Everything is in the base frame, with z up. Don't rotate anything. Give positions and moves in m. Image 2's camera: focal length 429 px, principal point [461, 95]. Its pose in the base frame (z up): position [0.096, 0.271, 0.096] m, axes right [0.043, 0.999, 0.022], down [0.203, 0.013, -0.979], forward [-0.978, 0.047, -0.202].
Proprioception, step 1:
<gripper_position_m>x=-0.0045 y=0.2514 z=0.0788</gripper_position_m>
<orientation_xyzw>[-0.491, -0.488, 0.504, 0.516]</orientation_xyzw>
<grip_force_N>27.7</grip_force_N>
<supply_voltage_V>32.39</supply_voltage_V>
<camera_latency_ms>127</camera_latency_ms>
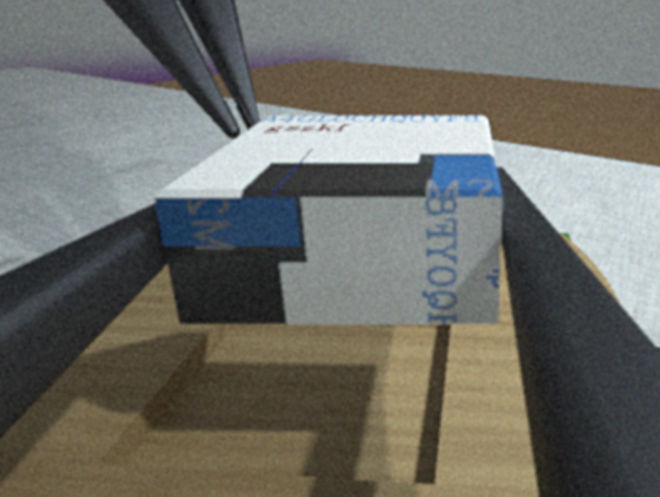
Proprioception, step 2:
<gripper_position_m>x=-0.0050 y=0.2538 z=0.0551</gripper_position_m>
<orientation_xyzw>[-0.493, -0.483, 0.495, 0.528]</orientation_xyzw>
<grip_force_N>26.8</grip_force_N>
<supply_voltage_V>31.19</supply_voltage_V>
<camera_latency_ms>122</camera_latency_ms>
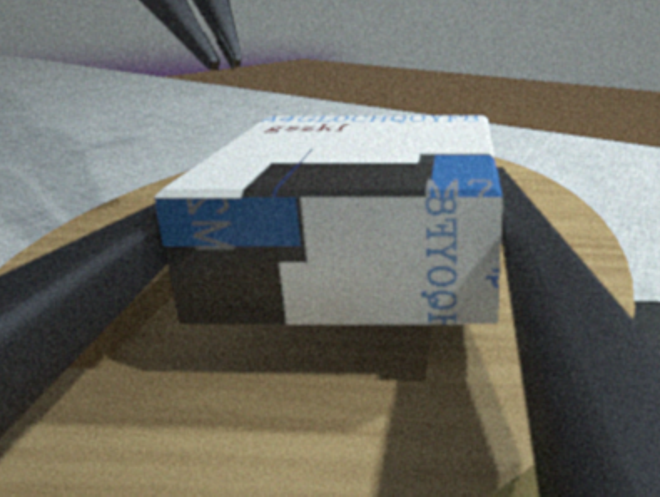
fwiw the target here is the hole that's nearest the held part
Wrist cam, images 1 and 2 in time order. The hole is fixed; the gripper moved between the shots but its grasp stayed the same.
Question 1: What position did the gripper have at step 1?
x=-0.0045 y=0.2514 z=0.0788
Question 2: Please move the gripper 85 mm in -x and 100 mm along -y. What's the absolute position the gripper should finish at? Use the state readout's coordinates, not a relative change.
x=-0.0900 y=0.1538 z=0.0551
